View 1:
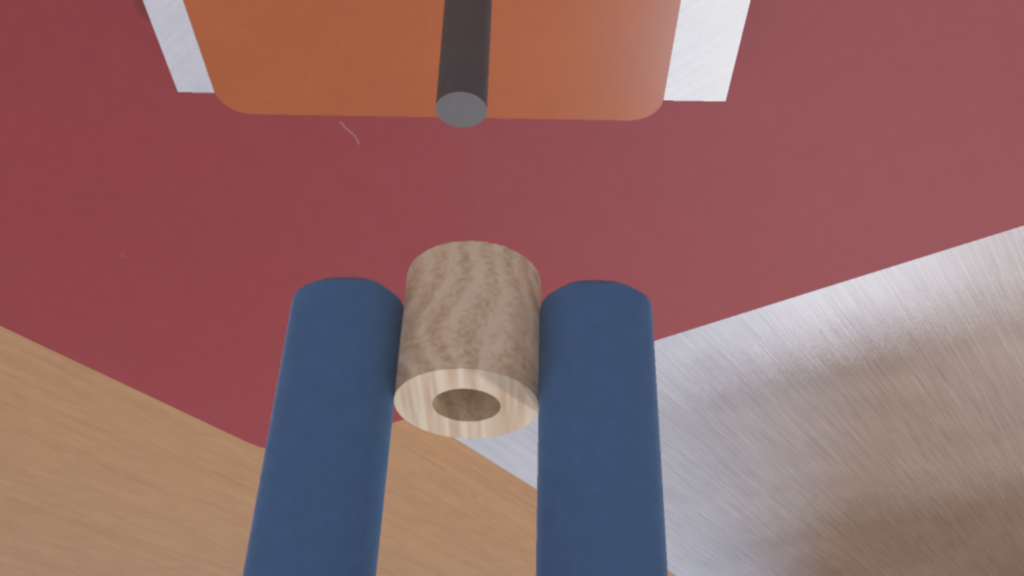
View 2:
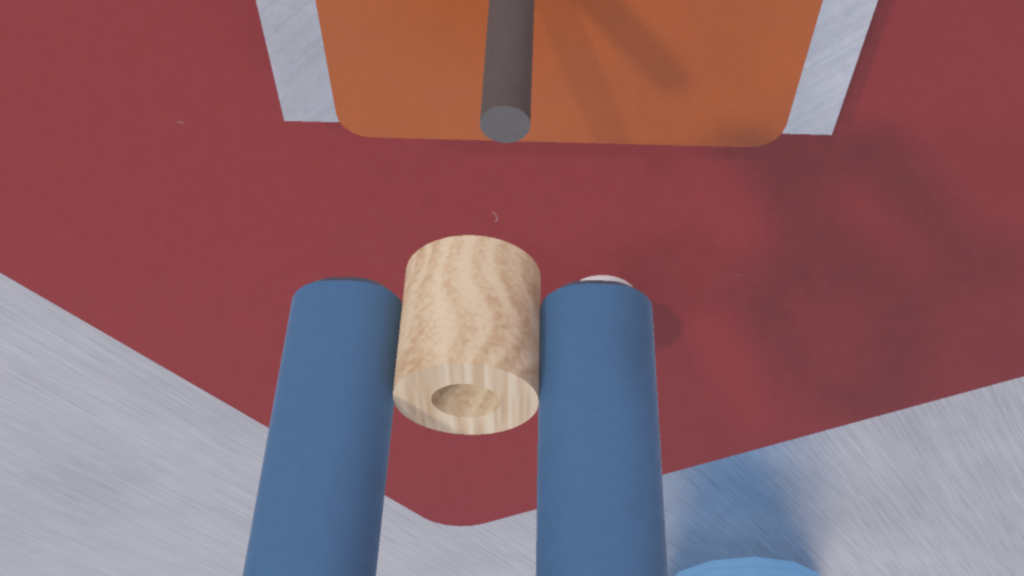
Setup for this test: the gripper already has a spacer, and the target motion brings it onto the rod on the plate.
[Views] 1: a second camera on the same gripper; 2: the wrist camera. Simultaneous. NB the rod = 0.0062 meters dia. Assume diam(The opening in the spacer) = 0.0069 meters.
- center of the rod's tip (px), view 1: (461, 109)
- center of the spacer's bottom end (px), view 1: (473, 279)
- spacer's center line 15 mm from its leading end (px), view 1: (466, 401)
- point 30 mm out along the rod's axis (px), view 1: (447, 323)
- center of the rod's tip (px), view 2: (505, 124)
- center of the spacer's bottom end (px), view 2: (473, 274)
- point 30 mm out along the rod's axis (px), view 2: (494, 325)
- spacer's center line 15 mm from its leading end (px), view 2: (466, 396)
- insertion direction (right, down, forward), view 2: [0.03, -0.80, 0.60]
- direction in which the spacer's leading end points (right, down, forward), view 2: [0.03, -0.82, 0.57]
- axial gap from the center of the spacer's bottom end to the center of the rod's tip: 23.9 mm
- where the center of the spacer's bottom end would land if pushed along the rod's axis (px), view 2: (484, 119)
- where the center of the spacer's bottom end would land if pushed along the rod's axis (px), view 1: (482, 114)
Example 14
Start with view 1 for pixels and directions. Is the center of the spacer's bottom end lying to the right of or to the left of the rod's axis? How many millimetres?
right, 2.5 mm
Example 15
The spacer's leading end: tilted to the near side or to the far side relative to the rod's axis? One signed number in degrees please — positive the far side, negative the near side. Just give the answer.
2
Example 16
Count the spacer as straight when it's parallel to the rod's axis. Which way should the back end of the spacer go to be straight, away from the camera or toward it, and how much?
Away from the camera, 2 degrees.
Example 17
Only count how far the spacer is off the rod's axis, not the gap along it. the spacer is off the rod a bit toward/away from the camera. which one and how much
away, 0.6 mm
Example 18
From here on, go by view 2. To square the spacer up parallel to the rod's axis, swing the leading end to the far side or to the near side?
far side
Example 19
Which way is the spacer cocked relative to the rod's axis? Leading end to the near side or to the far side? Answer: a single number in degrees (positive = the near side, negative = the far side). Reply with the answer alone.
2
